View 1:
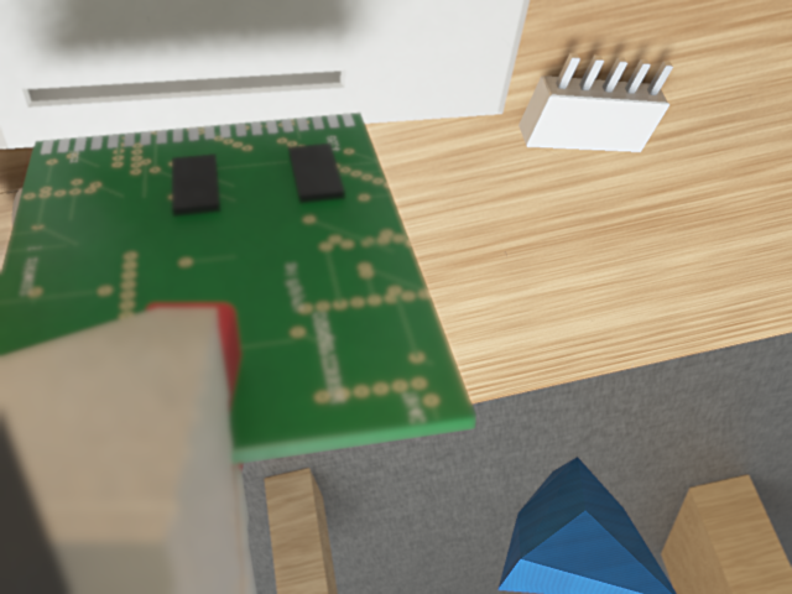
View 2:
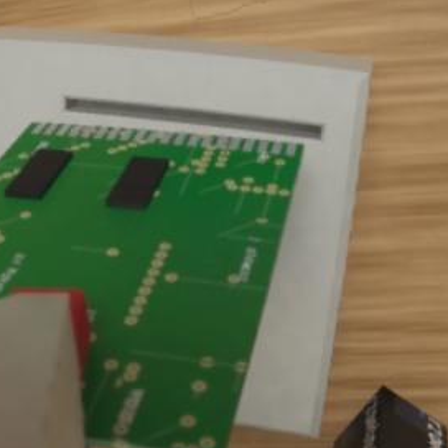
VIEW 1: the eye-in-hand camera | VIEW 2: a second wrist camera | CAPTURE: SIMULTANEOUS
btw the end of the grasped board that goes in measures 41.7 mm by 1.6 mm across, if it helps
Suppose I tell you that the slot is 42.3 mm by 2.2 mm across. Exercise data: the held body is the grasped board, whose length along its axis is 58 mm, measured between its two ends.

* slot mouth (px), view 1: x=190, y=88
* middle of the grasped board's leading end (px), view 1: x=203, y=130
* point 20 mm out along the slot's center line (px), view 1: x=199, y=194
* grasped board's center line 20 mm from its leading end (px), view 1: x=208, y=210
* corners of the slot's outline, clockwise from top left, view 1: x=26, y=91, x=342, y=72, x=341, y=85, x=30, y=104
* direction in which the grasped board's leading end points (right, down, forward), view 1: [-0.20, -0.60, 0.78]
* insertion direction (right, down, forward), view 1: [-0.19, -0.80, 0.57]
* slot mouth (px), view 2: x=187, y=117
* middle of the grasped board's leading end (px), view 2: x=163, y=135
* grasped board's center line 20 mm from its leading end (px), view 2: x=121, y=206
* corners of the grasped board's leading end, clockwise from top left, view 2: x=33, y=121, x=303, y=143, x=302, y=153, x=35, y=130
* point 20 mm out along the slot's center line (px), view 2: x=152, y=140
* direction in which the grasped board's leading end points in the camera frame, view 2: [0.20, -0.60, 0.78]
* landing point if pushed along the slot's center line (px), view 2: x=179, y=124
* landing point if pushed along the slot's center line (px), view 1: x=198, y=80

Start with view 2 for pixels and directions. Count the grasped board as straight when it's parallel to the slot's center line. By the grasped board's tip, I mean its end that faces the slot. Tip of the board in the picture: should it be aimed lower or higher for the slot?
lower

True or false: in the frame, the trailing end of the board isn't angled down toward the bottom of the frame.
False

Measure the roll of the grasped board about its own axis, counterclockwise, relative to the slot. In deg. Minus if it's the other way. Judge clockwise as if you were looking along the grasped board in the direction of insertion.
2

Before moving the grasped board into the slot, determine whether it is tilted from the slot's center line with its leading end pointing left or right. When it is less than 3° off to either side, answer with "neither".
neither

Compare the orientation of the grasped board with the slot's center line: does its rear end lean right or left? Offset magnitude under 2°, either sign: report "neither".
neither

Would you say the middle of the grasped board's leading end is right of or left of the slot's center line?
left

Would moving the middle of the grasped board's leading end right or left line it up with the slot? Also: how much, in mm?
1.3 mm right

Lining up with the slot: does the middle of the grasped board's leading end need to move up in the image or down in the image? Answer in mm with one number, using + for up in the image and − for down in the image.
1.1

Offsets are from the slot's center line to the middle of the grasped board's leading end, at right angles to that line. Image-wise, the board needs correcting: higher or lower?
Higher

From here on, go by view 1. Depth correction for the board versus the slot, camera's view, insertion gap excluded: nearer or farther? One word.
farther
